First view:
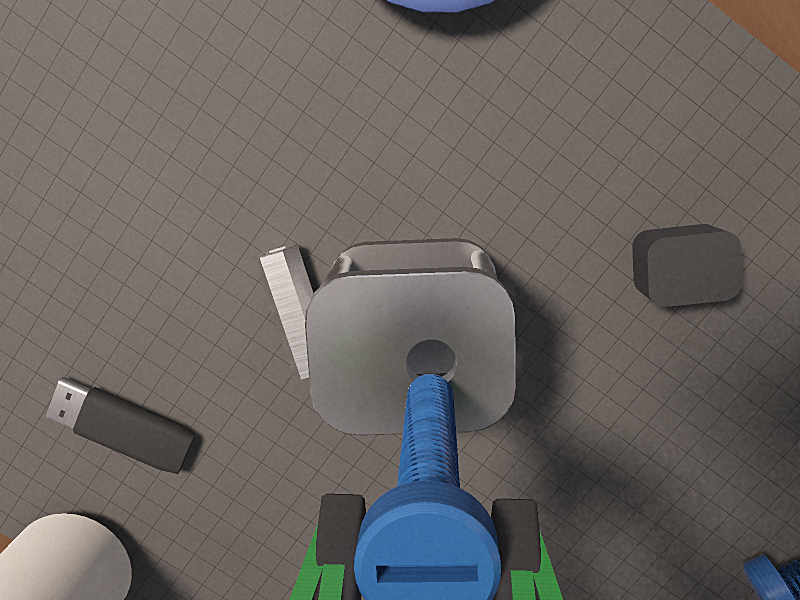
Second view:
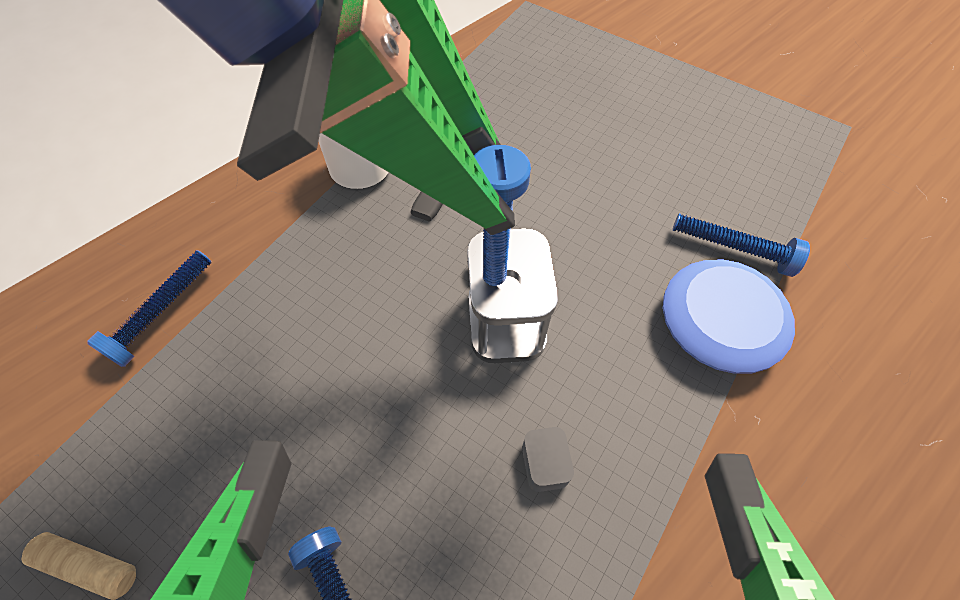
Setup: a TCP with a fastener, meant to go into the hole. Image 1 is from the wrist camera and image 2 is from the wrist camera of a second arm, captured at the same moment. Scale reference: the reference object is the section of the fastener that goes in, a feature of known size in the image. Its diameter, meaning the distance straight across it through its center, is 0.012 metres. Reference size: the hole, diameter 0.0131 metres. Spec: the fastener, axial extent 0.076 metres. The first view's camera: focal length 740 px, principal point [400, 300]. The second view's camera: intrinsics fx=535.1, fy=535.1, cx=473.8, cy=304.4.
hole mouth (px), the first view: [431, 363]
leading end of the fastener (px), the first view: [430, 394]
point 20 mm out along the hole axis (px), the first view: [432, 391]
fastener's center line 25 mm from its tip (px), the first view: [429, 435]
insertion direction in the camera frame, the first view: [0.03, -0.24, 0.97]
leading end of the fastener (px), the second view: [494, 276]
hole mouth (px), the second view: [508, 280]
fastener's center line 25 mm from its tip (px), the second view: [496, 246]
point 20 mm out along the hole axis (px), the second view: [510, 257]
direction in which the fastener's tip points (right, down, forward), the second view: [0.00, 0.50, 0.87]
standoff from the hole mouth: 3.5 mm
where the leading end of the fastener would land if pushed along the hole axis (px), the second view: [494, 280]
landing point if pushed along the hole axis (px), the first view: [430, 389]

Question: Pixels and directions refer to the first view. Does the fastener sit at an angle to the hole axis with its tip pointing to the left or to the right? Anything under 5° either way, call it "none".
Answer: none

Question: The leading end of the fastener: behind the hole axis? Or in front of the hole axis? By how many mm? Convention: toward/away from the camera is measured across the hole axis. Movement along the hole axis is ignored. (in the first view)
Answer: 7.1 mm behind

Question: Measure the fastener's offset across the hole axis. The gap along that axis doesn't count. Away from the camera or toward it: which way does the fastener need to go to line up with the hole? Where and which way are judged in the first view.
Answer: toward

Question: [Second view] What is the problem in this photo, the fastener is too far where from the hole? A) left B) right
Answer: A

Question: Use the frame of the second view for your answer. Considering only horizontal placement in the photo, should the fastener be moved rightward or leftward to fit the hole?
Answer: It should be moved rightward.

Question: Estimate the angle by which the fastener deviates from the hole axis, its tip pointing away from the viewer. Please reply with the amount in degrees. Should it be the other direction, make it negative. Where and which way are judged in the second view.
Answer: -1

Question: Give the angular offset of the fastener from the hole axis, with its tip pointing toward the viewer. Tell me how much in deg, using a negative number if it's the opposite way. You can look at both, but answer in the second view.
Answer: 1
